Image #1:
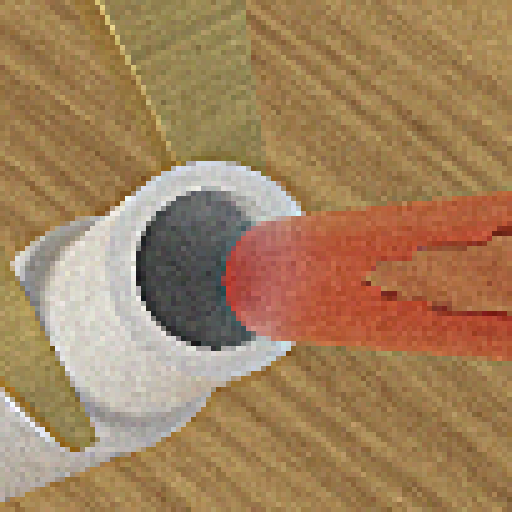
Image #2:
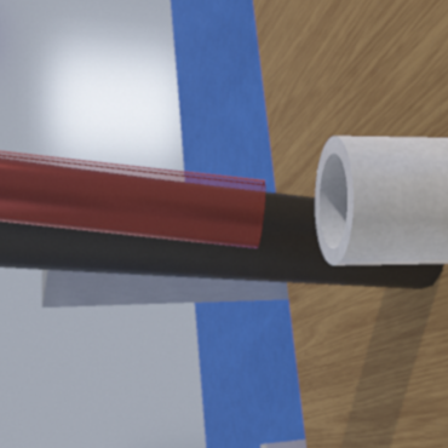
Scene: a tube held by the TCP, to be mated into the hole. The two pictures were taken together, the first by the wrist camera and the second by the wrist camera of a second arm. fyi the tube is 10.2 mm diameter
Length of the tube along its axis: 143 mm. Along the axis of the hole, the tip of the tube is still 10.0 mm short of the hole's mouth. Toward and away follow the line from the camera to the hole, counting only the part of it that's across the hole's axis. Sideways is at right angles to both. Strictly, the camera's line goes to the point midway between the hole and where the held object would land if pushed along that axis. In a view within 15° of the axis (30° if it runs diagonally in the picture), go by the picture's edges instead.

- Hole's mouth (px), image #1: (214, 269)
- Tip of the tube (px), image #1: (286, 279)
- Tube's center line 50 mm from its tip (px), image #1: (464, 276)
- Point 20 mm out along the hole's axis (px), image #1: (277, 230)
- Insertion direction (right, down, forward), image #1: [-0.12, 0.08, 0.99]
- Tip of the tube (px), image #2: (260, 214)
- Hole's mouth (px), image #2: (332, 201)
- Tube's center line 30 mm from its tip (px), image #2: (56, 192)
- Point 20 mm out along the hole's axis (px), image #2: (195, 201)
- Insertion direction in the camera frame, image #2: [0.99, -0.01, 0.16]
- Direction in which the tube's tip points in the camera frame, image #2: [0.99, 0.11, 0.06]
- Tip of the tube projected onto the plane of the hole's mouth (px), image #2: (325, 214)
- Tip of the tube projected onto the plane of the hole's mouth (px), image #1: (254, 296)

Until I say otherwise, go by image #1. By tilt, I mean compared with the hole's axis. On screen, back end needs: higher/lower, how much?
Higher, 5.8°

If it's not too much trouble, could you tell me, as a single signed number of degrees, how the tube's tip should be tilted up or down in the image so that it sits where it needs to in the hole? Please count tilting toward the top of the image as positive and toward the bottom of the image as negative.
-5.8°

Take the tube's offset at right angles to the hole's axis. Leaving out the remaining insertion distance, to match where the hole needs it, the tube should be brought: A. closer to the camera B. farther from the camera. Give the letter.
A

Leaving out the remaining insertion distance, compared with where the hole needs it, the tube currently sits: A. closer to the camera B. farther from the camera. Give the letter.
B

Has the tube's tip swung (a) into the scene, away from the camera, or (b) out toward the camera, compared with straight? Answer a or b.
a

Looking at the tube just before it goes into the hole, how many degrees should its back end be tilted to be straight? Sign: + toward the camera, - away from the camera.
-6.5°

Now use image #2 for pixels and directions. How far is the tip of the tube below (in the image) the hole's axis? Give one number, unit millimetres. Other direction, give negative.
1.9

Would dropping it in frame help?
No

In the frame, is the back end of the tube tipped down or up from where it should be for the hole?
up

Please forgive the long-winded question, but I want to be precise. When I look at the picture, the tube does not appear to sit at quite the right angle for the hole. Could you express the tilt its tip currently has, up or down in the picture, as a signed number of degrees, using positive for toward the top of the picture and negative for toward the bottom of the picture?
-6.4°
